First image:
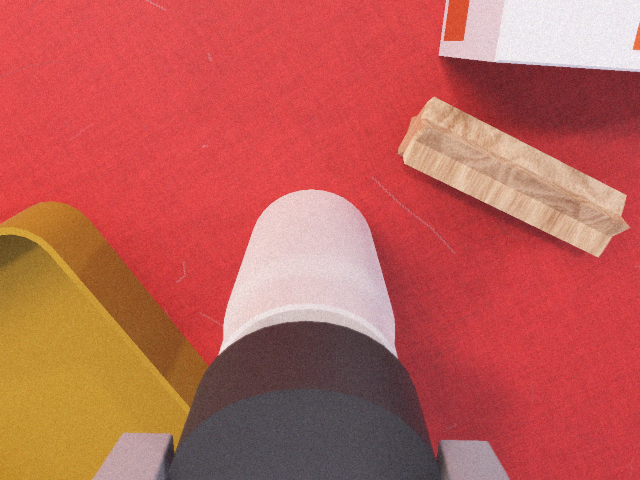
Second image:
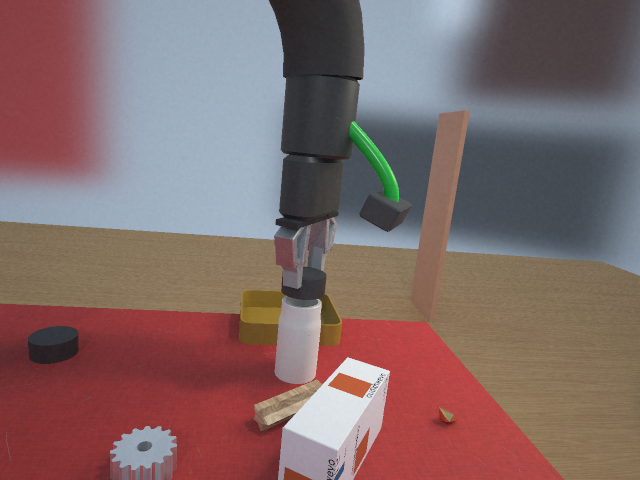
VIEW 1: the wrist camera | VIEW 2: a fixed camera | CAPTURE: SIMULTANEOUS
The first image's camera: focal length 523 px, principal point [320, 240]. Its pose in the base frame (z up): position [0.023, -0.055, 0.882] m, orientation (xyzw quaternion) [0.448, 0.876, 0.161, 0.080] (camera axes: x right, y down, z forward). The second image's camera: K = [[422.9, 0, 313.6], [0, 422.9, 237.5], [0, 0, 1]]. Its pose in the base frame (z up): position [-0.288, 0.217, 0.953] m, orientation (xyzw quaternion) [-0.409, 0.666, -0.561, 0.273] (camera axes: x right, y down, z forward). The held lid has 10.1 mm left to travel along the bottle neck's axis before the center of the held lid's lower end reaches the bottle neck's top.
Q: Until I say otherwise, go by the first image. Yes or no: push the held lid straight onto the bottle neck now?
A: Yes. It's lined up and straight, so slide it straight on.
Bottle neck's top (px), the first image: [307, 389]
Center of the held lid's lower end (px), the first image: [306, 419]
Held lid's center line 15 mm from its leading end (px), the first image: [305, 474]
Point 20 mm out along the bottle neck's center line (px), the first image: [305, 453]
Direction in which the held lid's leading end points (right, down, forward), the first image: [0.00, -0.35, 0.93]
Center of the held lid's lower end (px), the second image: [302, 291]
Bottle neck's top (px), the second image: [302, 300]
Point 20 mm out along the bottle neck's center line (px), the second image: [303, 283]
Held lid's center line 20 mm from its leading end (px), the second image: [304, 274]
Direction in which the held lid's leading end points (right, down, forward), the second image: [-0.10, 0.97, 0.22]
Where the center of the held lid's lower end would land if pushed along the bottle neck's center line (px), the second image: [302, 300]
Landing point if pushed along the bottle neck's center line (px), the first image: [307, 389]
